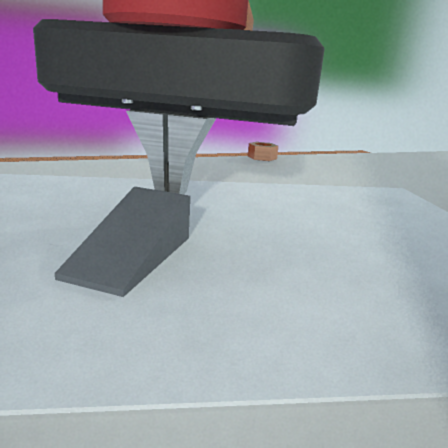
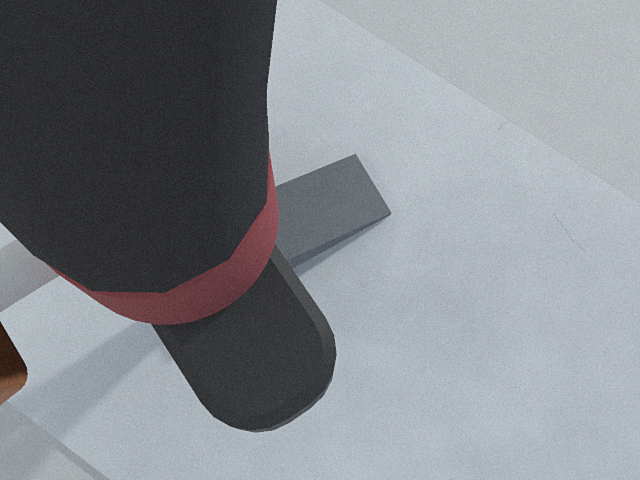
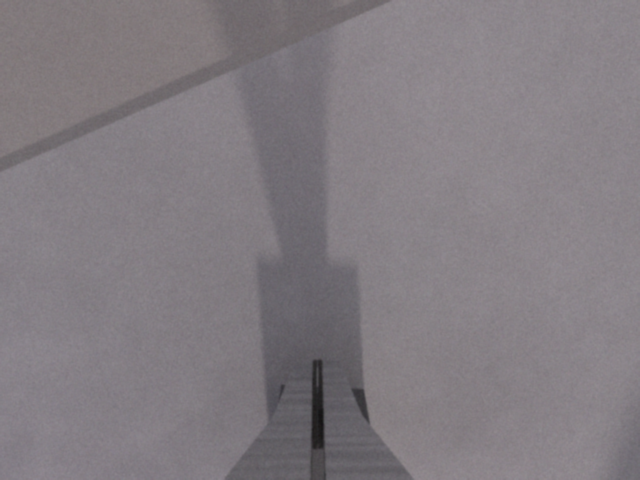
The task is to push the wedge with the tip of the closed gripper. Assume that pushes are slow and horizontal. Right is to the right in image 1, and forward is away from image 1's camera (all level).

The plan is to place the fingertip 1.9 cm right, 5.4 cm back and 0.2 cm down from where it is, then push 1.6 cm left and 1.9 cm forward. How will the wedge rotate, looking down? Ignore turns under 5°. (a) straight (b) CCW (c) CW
b
